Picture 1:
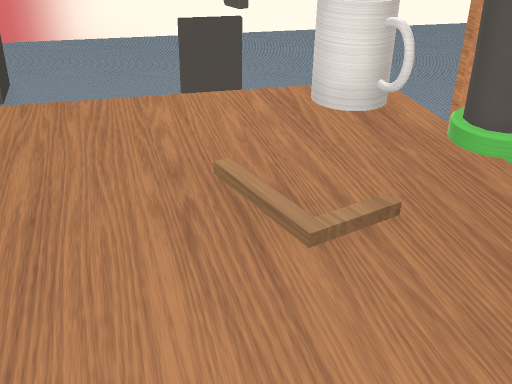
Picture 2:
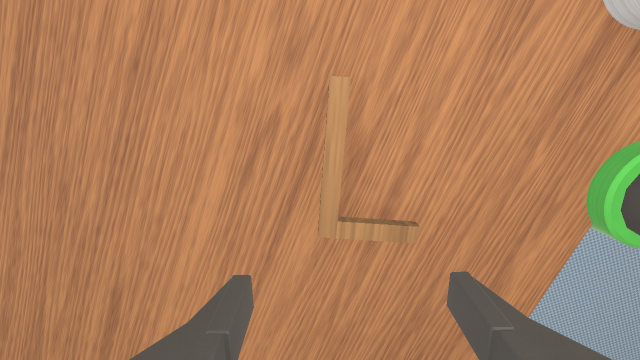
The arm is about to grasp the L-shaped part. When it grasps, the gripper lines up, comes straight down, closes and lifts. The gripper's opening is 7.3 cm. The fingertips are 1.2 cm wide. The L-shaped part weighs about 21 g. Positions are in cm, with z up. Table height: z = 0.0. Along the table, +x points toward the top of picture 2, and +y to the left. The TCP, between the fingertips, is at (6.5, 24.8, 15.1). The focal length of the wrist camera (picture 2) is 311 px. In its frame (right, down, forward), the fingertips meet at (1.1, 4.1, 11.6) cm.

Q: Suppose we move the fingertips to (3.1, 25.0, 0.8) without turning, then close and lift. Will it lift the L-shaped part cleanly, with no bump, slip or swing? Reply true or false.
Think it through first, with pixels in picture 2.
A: Open fingertips: (287, 221) and (373, 219)
Their height above the table: 0.8 cm
Way in: a finger hits the L-shaped part at (374, 228).
Answer: false
